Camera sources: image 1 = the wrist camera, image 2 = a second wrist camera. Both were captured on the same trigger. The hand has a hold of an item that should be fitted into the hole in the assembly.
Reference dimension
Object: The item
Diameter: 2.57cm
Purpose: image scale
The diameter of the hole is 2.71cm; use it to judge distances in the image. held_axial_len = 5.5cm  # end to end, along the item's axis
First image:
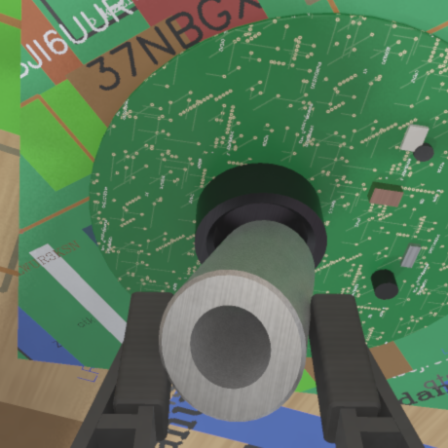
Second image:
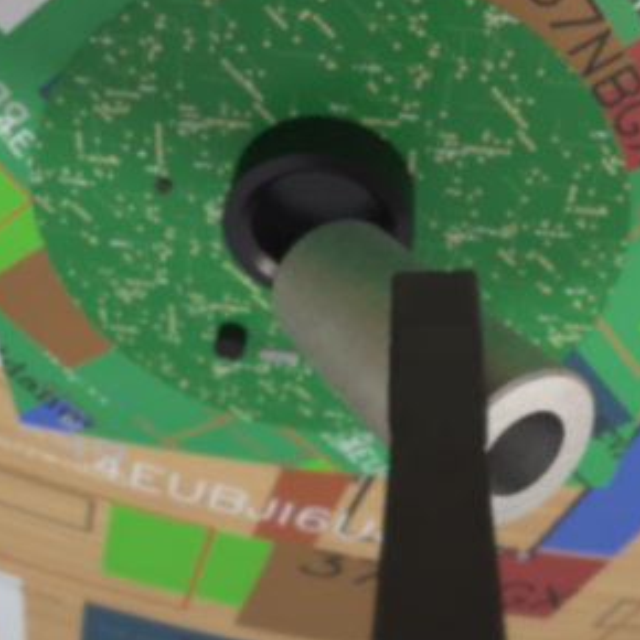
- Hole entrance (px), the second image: (316,234)
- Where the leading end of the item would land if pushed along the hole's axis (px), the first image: (261,230)
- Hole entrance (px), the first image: (260,244)
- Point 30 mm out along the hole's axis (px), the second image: (299,348)
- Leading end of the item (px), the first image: (264,270)
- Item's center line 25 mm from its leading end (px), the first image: (252,297)
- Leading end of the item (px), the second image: (338,286)
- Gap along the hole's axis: 14.7 mm
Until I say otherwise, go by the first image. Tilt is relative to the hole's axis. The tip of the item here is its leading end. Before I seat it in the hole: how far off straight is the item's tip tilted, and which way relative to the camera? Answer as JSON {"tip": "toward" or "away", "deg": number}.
{"tip": "away", "deg": 34}
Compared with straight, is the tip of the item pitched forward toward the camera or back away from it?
The tip is pitched back away from the camera.
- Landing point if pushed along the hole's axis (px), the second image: (344,234)
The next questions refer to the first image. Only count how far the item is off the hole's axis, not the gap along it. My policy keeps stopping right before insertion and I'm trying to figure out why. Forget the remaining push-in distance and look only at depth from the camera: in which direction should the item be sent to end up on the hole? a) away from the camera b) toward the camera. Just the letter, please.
a
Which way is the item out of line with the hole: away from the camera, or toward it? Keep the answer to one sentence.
It is out of line toward the camera.
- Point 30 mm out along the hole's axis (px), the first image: (267,333)
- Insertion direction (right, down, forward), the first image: [0.01, -0.51, 0.86]
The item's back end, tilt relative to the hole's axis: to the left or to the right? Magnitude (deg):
Left, 7 deg
